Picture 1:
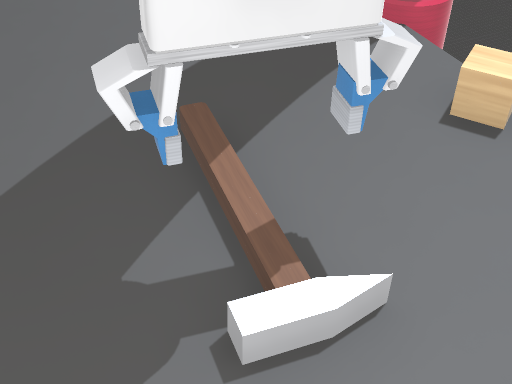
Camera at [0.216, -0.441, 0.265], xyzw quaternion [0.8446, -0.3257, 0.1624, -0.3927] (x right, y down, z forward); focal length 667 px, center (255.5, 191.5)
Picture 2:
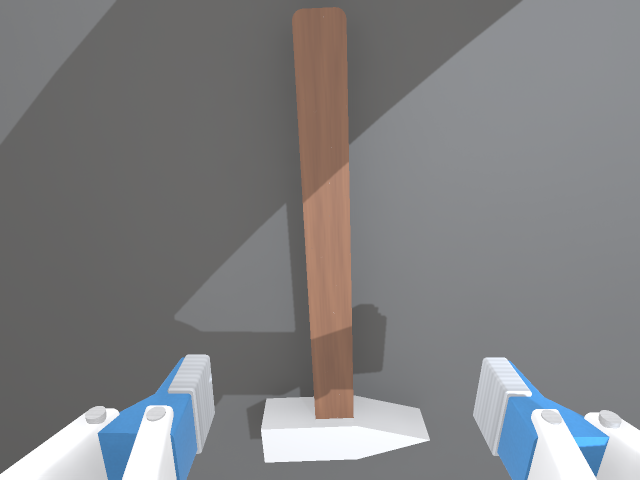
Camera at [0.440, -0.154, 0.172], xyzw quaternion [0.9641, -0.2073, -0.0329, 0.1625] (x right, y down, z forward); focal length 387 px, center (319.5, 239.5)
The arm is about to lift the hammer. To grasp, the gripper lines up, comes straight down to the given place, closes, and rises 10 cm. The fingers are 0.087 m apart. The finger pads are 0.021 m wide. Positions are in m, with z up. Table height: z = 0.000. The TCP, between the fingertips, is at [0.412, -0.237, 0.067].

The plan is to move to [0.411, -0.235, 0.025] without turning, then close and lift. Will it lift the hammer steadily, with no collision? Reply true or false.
false

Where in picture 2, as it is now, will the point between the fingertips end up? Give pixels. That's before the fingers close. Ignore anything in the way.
[334, 316]
